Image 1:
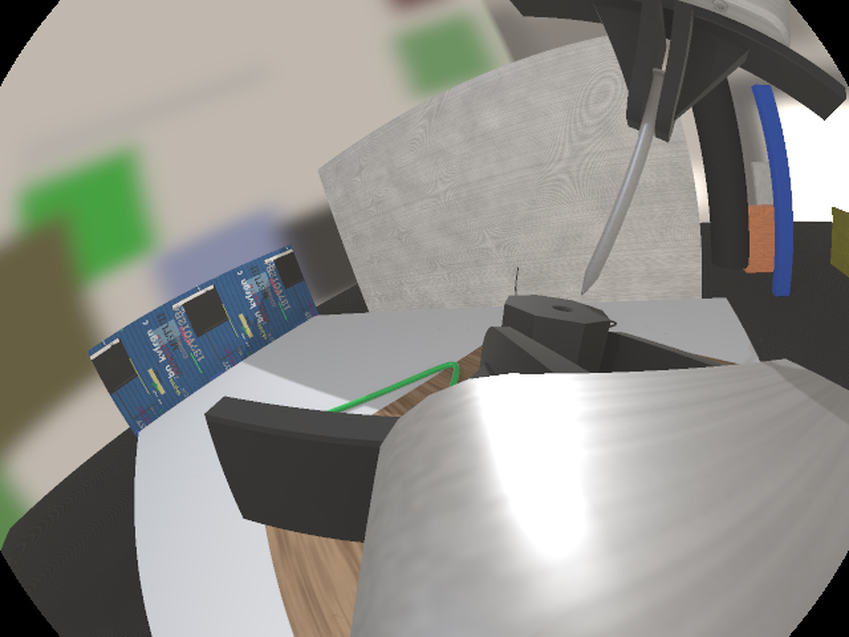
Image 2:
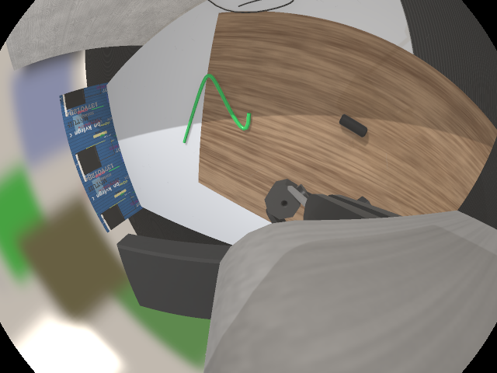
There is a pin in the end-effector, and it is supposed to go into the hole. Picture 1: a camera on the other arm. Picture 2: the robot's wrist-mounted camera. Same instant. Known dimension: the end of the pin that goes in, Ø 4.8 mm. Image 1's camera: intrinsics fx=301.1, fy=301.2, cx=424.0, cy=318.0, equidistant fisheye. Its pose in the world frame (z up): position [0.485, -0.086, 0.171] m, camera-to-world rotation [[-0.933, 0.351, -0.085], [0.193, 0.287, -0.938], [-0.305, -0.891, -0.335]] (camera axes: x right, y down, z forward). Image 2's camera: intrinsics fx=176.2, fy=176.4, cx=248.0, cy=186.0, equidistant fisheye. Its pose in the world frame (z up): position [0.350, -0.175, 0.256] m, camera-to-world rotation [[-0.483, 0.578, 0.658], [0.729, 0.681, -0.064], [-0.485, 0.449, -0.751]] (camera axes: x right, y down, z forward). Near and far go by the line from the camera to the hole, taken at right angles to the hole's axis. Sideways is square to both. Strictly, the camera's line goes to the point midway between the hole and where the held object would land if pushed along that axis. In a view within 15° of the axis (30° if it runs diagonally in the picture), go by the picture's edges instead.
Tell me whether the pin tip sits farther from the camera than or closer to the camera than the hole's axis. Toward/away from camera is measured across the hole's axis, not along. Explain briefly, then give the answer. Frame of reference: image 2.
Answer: Image 2: tip at (288, 186), hole at (284, 203)
Image 1: tip at (581, 294), hole at (563, 308)
Let g be the gap along the axis, d the offset away from image 2's camera, and s the offset to the right in image 2
s ≈ -0.8 mm
In image 2 it looks -14.7 mm out along the axis: 0.31 g + 0.95 d + 0.01 s = -14.7
In image 1 it looks 5.4 mm out along the axis: 0.98 g - 0.18 d - 0.07 s = 5.4
Solving: g = 2.5 mm, d = -16.3 mm
Answer: closer
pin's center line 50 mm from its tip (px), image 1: (640, 153)
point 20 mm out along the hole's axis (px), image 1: (572, 236)
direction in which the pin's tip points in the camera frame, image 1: [-0.29, 0.84, 0.46]
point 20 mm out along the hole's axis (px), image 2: (282, 211)
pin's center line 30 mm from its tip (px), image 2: (299, 196)
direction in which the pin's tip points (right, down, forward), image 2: [-0.04, -0.23, 0.97]
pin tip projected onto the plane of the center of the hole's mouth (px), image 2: (288, 185)
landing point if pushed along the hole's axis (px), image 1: (580, 302)
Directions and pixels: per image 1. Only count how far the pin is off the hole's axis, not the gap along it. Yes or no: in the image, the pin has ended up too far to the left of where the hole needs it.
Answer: No
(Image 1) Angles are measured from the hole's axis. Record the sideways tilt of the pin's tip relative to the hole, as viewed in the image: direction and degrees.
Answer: Left, 18°
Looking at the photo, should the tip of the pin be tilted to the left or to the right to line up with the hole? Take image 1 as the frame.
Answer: To the right.
